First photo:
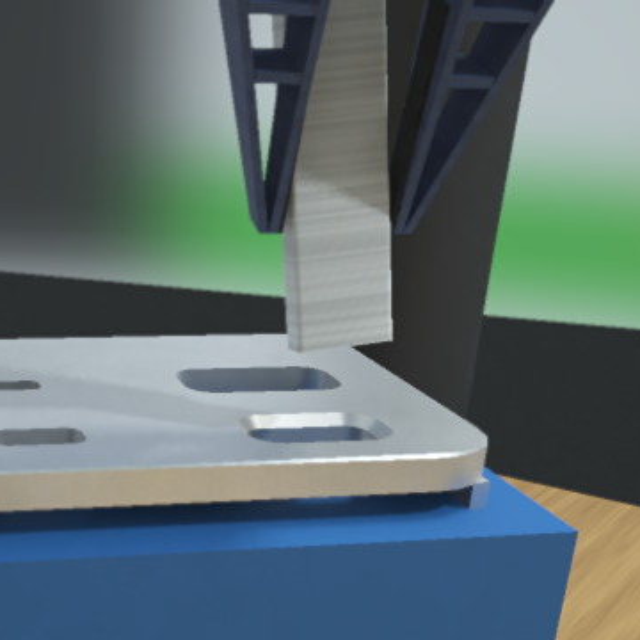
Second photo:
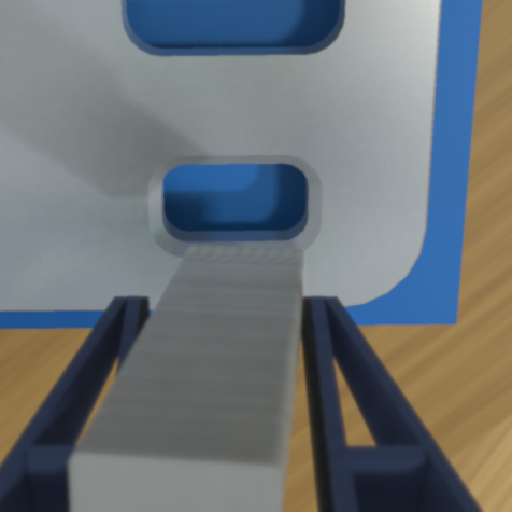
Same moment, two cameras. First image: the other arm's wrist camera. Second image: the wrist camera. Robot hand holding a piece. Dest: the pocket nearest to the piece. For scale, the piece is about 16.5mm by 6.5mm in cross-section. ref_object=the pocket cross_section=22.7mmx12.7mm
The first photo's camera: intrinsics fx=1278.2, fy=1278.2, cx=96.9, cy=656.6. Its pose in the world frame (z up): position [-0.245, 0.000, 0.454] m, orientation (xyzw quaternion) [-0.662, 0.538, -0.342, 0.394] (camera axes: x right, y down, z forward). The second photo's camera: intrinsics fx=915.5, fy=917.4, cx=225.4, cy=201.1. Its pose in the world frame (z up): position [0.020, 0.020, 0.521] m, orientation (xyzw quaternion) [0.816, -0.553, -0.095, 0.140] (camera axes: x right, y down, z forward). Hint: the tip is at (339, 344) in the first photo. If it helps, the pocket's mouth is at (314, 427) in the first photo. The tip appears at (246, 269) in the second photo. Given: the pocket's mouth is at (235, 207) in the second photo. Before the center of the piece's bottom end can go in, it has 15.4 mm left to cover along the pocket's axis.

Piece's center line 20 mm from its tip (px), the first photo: (335, 218)
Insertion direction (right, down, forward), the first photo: [-0.03, 0.89, 0.46]
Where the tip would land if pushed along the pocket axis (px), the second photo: (244, 229)
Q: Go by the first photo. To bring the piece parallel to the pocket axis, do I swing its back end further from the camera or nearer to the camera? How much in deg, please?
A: 3° nearer
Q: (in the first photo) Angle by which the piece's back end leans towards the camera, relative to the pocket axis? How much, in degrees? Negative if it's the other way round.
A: -3
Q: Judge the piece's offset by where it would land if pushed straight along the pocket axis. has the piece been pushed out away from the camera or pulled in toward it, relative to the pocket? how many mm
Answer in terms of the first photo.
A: pulled in toward the camera, 3 mm
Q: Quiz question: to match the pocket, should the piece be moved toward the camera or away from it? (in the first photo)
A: Away from it
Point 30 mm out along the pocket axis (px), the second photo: (237, 291)
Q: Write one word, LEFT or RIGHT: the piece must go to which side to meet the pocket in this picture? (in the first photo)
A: LEFT
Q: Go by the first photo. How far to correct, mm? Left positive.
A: 3 mm
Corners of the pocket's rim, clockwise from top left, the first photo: (241, 418), (361, 414), (389, 435), (264, 440)
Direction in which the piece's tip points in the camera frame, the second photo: [0.12, -0.23, 0.97]
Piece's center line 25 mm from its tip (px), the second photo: (225, 337)
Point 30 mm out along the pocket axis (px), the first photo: (334, 250)
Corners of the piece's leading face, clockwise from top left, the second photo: (187, 244), (306, 249), (305, 294), (187, 289)
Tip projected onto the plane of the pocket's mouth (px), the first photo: (329, 433)
